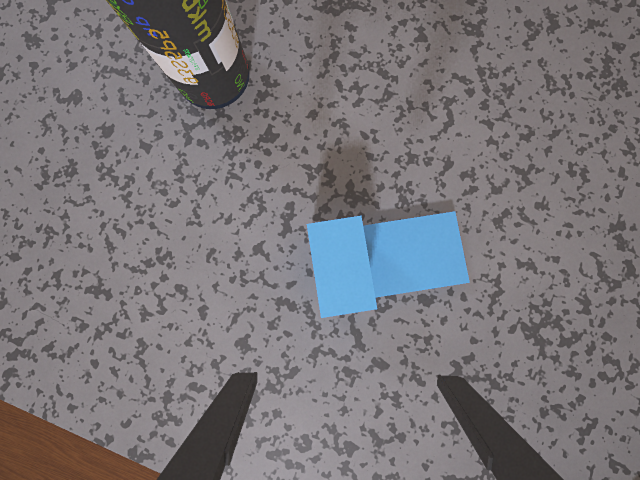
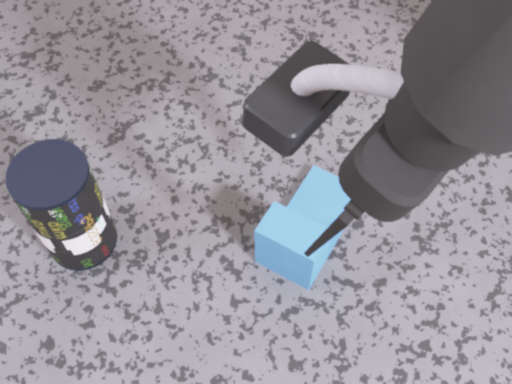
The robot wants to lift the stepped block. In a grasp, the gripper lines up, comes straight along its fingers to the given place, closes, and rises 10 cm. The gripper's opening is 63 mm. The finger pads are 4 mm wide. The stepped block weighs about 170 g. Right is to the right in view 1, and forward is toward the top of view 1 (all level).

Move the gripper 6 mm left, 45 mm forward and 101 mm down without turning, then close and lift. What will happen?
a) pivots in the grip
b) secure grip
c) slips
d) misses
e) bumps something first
b

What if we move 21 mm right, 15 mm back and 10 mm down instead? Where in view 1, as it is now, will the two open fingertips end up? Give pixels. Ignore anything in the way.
[318, 408] and [483, 411]

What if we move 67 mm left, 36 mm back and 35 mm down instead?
[127, 427] and [263, 429]

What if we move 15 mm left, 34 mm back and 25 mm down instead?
[233, 437] and [381, 440]

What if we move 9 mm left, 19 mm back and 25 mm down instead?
[249, 401] and [395, 403]

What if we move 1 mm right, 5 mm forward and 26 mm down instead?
[272, 343] and [413, 345]

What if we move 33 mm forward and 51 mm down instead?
[279, 277] and [396, 279]

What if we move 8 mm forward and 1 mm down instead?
[258, 351] and [434, 354]

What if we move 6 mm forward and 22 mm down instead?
[269, 342] and [415, 344]
